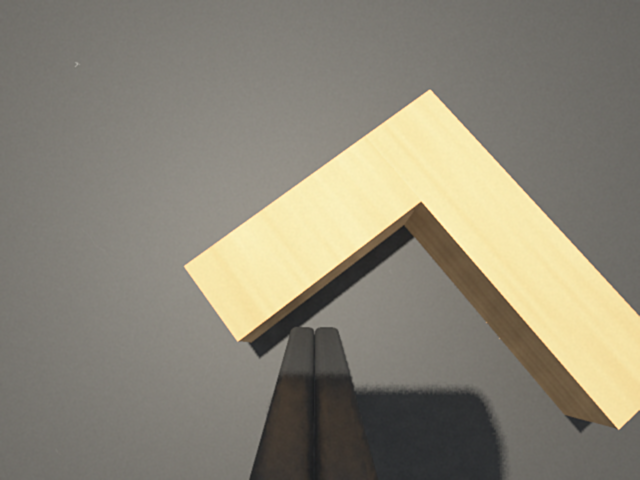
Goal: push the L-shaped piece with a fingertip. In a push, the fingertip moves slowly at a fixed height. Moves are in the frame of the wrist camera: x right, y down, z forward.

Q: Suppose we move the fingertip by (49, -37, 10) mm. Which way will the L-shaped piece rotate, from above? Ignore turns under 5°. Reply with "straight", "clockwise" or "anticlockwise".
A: straight
